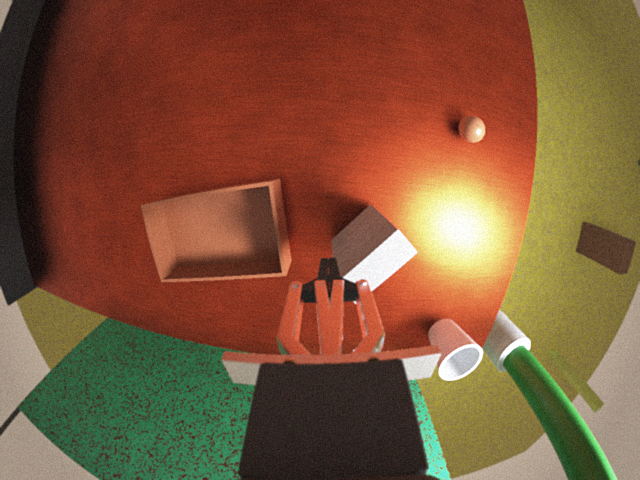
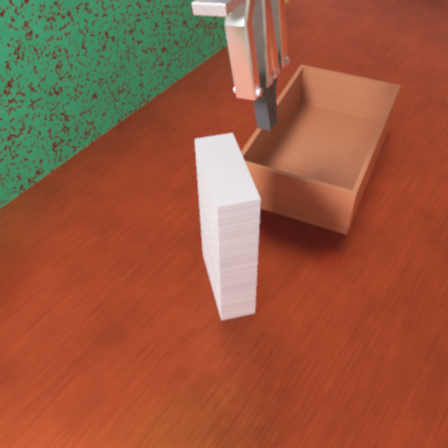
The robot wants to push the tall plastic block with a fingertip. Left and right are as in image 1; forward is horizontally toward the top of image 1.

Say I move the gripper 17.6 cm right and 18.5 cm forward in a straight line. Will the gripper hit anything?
No
